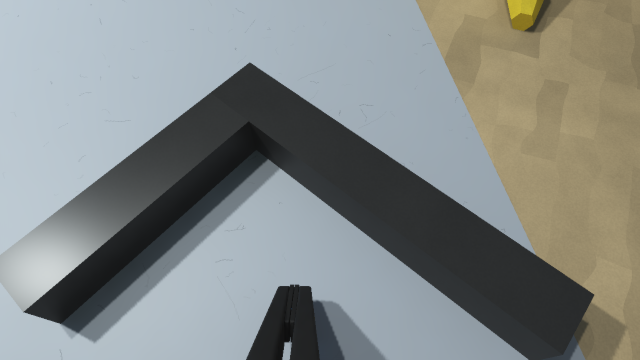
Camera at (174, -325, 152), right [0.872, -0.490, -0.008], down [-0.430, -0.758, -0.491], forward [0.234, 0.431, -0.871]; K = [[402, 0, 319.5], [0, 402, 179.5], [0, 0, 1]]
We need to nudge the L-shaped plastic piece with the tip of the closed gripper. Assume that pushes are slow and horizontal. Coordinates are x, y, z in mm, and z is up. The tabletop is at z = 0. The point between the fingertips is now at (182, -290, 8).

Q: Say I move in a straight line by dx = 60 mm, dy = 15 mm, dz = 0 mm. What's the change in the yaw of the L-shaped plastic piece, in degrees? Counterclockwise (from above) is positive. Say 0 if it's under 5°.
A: 15
